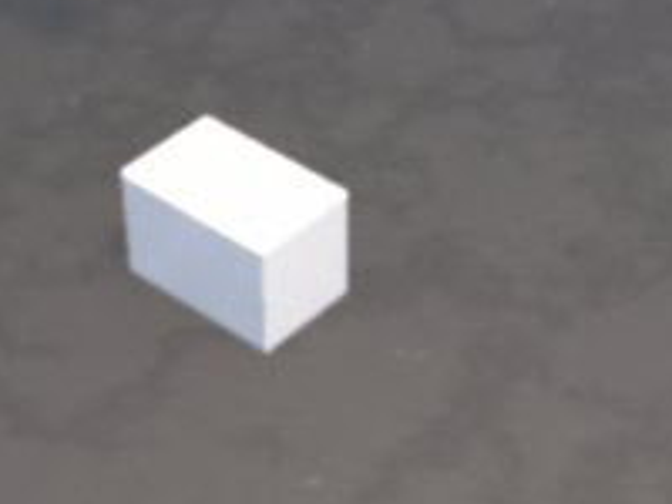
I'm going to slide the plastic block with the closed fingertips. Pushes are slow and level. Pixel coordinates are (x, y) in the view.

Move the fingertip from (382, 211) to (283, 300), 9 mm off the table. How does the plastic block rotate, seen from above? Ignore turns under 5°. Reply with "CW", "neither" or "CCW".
CW
